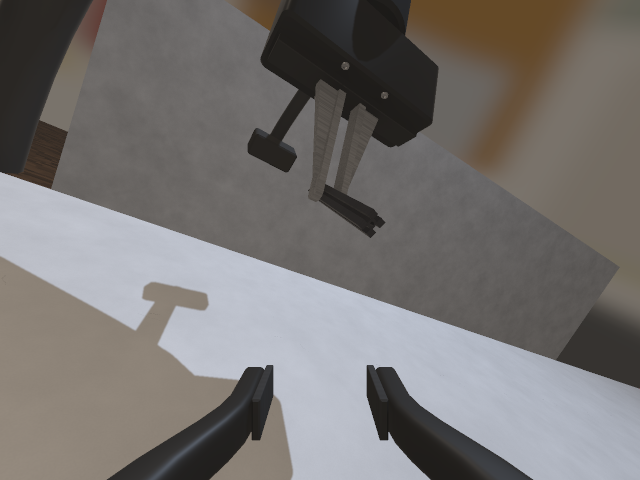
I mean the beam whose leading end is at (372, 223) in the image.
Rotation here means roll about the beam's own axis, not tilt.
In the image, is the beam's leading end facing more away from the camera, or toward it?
Toward

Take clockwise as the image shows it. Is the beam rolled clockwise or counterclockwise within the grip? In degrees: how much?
Clockwise, 19°

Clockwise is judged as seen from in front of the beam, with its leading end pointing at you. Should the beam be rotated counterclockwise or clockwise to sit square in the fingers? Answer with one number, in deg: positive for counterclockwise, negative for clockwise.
19

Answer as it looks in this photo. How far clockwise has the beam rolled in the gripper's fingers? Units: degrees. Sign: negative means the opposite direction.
19
